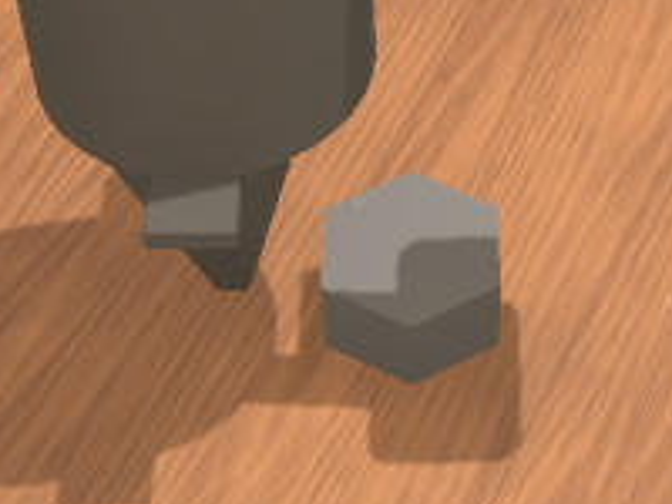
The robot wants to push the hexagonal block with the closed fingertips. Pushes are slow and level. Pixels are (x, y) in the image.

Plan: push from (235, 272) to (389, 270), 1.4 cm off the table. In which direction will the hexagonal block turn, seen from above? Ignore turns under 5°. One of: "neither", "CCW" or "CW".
neither
